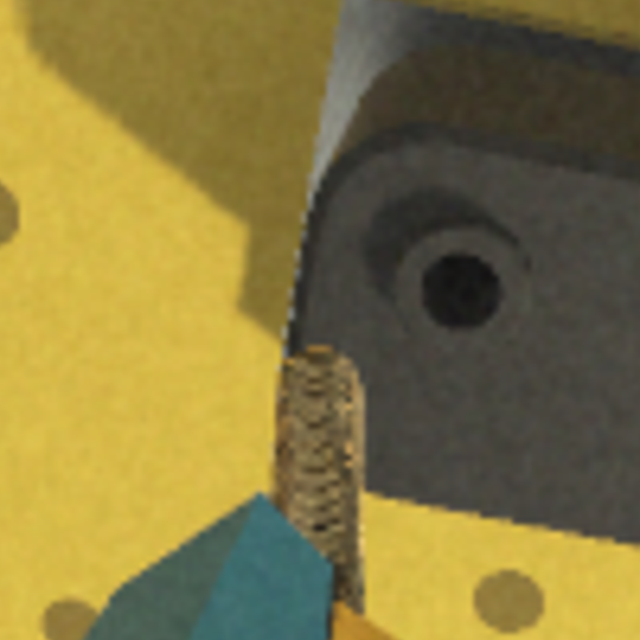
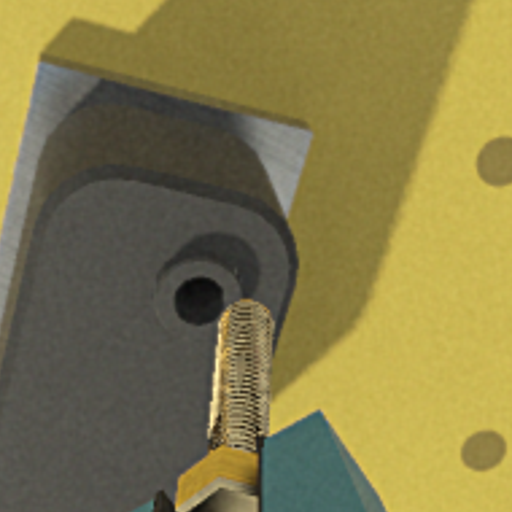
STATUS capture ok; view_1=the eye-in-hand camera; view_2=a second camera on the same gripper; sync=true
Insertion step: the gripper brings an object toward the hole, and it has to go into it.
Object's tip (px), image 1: [318, 383]
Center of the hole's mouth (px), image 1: [460, 292]
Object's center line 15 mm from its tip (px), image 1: [316, 501]
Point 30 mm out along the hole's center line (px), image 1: [431, 440]
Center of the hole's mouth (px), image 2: [199, 301]
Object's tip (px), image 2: [246, 322]
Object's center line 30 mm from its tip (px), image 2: [236, 479]
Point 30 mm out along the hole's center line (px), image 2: [221, 403]
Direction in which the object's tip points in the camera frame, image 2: [0.04, -0.55, 0.84]
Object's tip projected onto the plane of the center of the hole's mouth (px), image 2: [224, 241]
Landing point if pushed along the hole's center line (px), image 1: [361, 261]
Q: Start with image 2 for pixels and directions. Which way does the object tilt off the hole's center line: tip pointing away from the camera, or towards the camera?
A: Towards
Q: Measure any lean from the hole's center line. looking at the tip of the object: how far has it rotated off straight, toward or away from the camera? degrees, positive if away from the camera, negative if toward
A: -4°
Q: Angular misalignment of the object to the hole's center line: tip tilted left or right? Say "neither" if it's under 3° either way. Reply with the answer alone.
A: Right
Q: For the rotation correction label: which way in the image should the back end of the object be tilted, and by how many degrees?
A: Right, 9°
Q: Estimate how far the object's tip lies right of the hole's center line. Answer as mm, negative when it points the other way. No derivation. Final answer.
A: +4.9
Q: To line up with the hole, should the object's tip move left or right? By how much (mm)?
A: Left, 4.9 mm
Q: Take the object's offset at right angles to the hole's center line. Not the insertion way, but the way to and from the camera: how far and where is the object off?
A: 7.1 mm too close to the camera
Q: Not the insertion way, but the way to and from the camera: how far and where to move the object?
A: 7.1 mm farther from the camera
